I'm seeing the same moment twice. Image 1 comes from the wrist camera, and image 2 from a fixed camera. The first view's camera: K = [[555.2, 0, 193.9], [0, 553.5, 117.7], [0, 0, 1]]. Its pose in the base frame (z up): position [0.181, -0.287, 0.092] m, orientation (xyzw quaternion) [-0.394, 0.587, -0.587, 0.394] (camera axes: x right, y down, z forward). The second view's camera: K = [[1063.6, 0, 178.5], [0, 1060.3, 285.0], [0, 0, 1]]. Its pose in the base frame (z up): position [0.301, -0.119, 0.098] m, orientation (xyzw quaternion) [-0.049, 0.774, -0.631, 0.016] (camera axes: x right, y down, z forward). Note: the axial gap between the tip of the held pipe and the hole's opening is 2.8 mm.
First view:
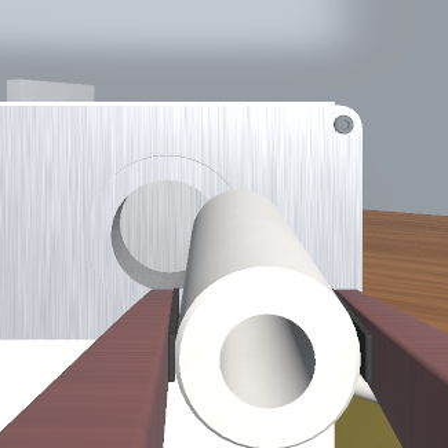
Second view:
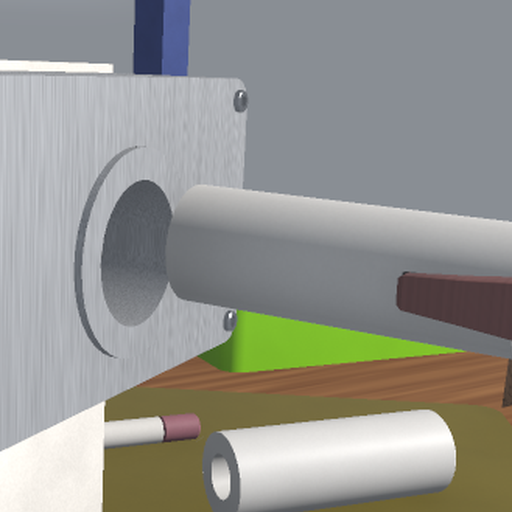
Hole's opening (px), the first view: [166, 235]
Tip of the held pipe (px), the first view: [239, 237]
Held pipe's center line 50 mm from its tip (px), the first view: [253, 300]
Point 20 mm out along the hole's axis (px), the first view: [162, 252]
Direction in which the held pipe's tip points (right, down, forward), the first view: [0.03, -0.02, 1.00]
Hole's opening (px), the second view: [139, 253]
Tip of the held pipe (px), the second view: [195, 242]
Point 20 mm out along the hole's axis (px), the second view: [225, 264]
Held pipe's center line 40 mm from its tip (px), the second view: [362, 268]
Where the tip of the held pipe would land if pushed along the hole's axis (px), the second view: [184, 241]
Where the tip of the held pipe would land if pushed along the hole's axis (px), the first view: [238, 235]

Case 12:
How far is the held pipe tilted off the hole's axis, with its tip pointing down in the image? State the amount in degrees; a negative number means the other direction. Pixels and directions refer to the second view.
-1

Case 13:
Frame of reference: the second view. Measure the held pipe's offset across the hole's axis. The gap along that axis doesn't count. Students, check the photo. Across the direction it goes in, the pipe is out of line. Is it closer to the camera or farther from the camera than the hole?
Farther

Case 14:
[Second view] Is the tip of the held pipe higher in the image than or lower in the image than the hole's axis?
Higher

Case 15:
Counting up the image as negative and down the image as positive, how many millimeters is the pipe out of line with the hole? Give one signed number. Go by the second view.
-3.9 mm

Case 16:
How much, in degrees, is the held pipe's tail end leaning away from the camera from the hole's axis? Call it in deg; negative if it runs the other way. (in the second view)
-1

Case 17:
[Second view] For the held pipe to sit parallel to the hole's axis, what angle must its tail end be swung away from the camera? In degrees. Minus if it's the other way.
1

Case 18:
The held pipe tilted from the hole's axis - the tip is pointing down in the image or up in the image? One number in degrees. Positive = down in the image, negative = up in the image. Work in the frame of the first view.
-1

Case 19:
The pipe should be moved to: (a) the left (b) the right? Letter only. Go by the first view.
a

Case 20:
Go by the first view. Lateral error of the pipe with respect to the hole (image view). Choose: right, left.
Right
